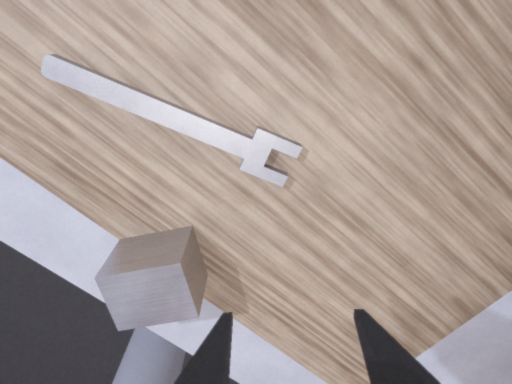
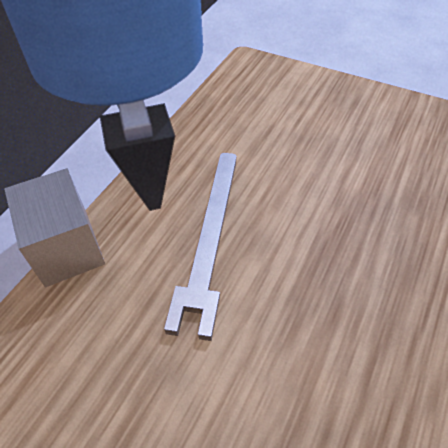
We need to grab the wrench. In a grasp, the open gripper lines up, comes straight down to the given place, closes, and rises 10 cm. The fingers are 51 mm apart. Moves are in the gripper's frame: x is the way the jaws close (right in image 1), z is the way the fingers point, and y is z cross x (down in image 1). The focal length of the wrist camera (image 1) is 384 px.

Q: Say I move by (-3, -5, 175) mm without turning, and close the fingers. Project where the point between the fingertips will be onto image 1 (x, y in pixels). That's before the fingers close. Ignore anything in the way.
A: (272, 165)

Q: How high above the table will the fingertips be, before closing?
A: 7 mm

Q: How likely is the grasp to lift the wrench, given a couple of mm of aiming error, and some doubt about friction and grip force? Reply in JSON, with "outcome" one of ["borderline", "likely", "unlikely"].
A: {"outcome": "borderline"}

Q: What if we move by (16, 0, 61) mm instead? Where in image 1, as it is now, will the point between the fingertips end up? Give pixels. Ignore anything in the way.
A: (312, 239)

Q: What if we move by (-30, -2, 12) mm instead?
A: (224, 294)

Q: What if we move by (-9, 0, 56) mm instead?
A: (268, 245)

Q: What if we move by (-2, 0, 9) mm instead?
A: (287, 300)

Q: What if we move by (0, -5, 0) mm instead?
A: (292, 305)

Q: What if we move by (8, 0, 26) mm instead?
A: (305, 276)
